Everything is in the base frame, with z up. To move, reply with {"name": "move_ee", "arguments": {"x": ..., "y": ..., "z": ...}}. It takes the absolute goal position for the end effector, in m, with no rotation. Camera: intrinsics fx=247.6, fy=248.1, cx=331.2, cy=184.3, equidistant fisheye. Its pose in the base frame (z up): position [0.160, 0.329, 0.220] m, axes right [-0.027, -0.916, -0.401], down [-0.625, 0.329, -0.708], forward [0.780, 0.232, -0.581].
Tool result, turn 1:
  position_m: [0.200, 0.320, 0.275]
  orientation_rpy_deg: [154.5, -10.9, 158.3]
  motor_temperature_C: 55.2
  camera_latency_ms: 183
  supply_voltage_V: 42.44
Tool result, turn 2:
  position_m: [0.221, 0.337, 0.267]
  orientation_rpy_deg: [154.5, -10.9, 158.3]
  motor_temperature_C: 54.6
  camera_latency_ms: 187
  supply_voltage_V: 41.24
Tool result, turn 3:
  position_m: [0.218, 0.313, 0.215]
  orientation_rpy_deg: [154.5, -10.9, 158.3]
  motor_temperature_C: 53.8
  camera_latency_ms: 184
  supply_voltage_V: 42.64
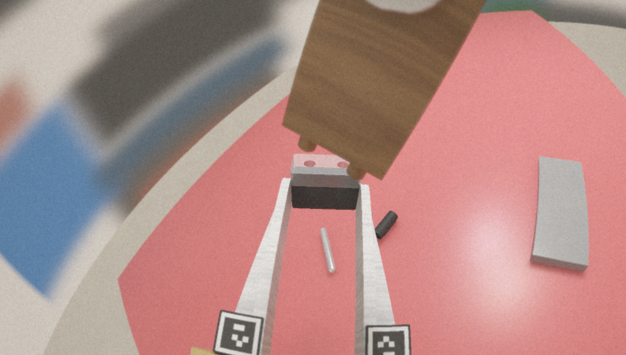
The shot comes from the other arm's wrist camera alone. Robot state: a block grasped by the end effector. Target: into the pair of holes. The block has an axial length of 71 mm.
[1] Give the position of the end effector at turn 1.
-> [0.200, 0.320, 0.275]
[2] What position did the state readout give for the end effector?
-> [0.218, 0.313, 0.215]
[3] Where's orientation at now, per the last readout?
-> [154.5, -10.9, 158.3]
